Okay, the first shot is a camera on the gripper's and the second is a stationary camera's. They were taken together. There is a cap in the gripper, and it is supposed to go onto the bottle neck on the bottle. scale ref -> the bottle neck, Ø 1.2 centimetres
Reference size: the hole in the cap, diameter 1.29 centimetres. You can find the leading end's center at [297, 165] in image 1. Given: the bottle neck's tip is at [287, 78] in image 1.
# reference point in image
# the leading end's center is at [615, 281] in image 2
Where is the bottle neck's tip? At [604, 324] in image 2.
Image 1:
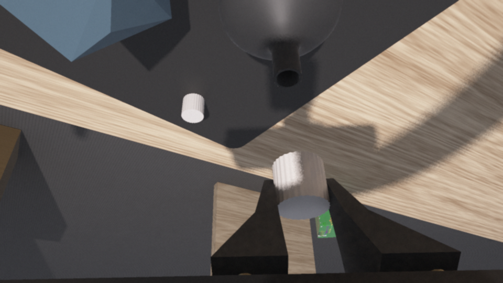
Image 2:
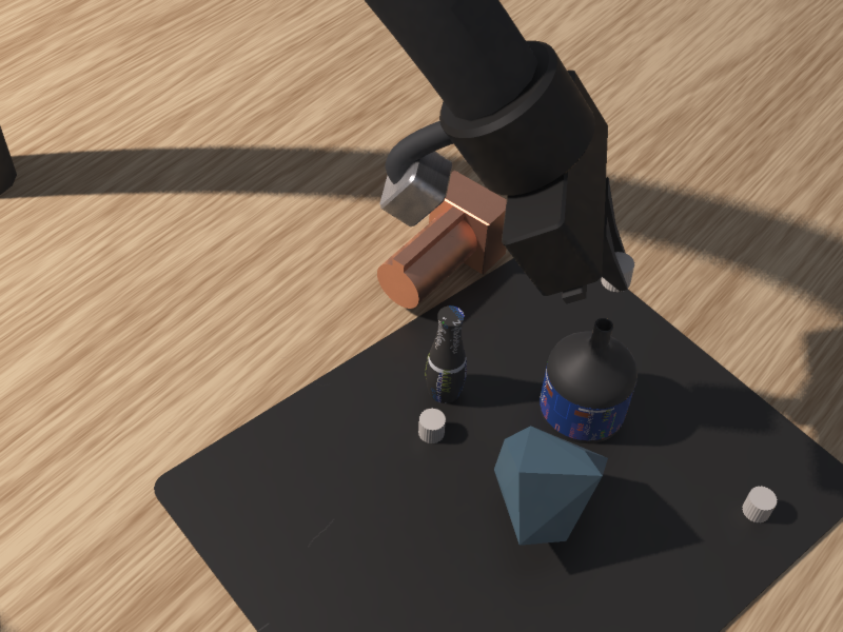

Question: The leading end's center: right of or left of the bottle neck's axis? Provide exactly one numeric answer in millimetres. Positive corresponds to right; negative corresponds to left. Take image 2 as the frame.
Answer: 0.0

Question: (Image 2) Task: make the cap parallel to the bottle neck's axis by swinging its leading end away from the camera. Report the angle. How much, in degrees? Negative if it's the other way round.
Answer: 0
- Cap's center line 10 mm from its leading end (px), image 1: [300, 190]
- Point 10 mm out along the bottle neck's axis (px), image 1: [289, 96]
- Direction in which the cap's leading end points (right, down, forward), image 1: [-0.03, -0.80, 0.60]
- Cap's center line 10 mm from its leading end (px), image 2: [618, 269]
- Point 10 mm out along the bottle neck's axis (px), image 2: [606, 314]
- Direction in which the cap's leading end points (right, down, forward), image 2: [0.00, 0.65, 0.76]
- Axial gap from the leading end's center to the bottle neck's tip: 42.1 mm
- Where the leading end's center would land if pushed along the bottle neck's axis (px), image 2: [604, 324]
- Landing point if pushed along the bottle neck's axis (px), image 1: [288, 78]
